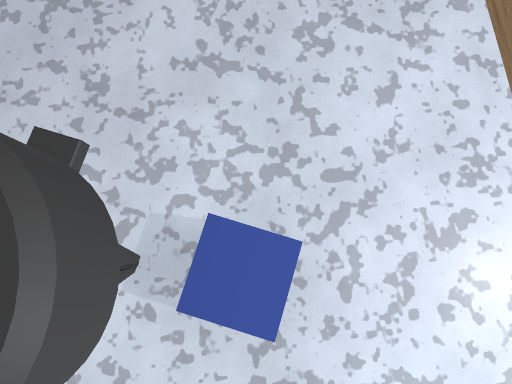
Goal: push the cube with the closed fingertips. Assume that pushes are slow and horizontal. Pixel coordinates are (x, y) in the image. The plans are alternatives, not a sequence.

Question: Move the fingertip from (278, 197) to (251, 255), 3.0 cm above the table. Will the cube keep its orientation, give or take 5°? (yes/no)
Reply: yes

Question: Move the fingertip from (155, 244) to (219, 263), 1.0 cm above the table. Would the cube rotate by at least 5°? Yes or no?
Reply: No

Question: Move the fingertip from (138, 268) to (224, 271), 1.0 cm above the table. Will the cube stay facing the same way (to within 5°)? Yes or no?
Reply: Yes

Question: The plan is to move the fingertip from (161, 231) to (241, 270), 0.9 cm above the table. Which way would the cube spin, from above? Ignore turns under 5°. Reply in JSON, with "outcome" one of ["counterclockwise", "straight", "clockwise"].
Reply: {"outcome": "straight"}

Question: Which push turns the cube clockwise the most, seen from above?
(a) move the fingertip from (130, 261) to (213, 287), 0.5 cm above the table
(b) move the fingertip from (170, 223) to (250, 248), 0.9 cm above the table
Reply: (b)

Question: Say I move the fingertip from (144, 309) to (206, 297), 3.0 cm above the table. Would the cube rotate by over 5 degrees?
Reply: Yes

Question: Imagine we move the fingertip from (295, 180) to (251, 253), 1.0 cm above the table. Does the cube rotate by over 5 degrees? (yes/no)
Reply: no

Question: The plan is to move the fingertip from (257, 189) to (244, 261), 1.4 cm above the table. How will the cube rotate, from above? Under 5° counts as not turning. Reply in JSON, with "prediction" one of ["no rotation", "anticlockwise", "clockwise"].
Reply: {"prediction": "no rotation"}

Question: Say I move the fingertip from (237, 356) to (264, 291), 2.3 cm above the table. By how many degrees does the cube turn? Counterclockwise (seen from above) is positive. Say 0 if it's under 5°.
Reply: 21

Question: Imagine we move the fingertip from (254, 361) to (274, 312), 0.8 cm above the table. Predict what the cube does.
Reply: It slides, and turns counterclockwise by about 20° (seen from above).

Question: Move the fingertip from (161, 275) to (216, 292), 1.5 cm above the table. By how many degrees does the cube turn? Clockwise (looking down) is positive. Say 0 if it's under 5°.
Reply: -13

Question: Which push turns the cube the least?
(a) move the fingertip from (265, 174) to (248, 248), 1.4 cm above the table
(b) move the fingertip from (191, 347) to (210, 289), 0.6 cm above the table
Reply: (a)
